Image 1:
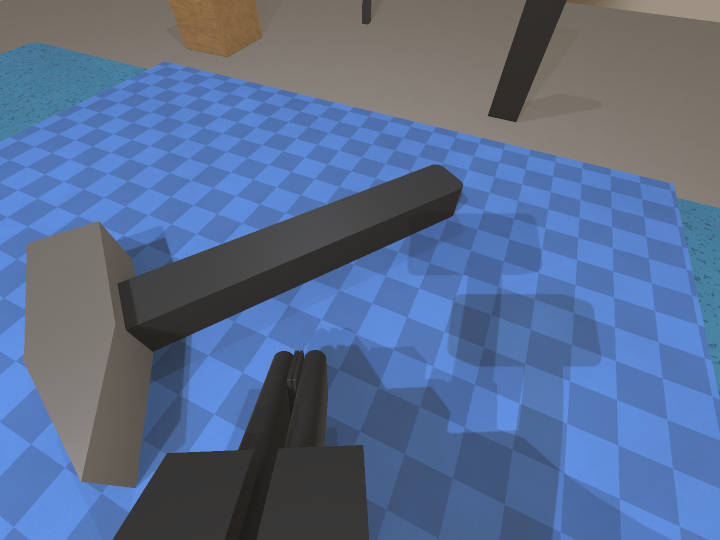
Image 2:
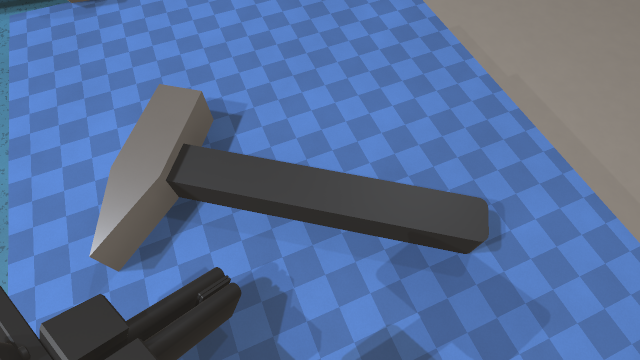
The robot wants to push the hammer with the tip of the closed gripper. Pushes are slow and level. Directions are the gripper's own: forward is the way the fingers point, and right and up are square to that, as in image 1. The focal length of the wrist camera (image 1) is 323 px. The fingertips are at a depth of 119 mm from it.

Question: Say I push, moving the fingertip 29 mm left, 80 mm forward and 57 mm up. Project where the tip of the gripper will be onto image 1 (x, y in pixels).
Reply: (261, 200)

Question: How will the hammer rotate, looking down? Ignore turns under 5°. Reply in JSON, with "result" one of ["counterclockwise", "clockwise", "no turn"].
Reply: {"result": "counterclockwise"}

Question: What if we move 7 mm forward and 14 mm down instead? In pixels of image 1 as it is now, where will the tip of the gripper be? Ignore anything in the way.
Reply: (305, 397)
